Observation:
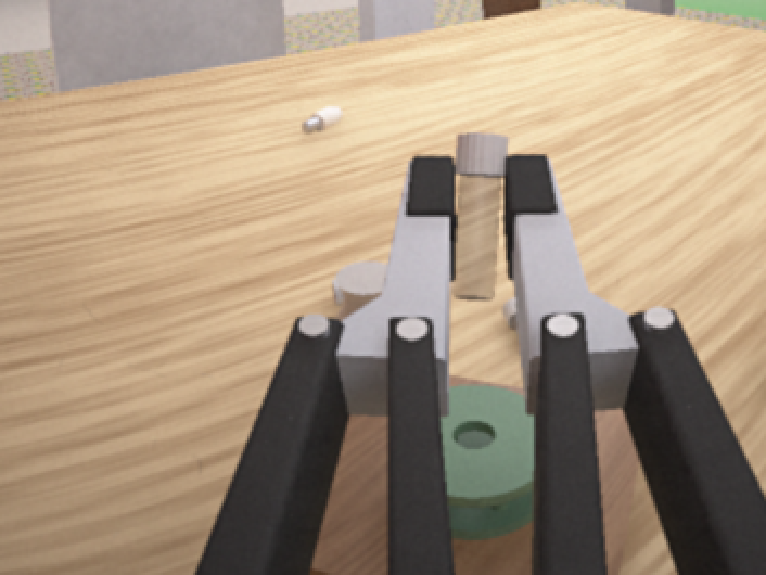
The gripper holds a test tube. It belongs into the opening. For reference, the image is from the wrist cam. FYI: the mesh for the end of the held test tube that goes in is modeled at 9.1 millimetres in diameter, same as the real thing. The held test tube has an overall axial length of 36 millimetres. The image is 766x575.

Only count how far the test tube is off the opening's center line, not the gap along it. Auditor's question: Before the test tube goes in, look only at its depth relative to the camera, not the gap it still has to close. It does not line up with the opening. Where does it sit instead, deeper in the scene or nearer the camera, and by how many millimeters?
Nearer the camera, 13 mm

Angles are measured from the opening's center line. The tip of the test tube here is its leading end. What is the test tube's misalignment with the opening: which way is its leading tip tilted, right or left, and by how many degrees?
Left, 3.8 degrees

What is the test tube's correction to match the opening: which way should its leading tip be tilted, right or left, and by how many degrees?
Right, 3.8 degrees

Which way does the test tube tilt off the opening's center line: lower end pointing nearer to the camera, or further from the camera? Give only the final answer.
nearer

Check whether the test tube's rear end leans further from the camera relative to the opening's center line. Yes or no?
yes
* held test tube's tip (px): [473, 298]
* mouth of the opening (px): [474, 434]
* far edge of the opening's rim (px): [474, 420]
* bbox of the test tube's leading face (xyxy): [454, 296, 492, 300]
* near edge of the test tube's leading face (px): [473, 300]
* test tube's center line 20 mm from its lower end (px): [478, 207]
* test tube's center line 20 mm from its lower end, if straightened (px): [472, 218]
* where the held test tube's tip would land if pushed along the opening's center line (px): [474, 468]
